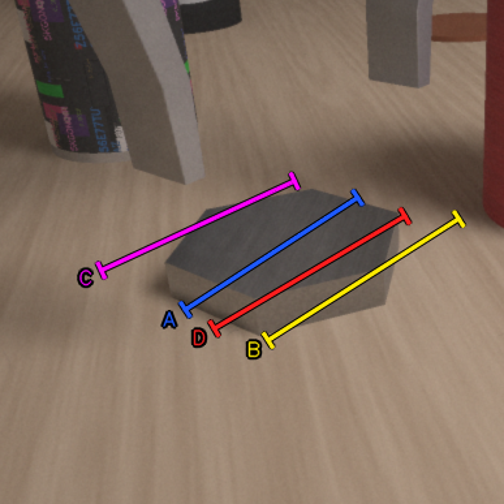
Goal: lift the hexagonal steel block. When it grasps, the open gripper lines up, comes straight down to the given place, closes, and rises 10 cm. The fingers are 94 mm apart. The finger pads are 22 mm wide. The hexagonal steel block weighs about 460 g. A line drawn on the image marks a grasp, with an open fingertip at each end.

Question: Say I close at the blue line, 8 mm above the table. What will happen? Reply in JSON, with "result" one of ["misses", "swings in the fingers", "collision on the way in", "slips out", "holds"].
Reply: {"result": "holds"}
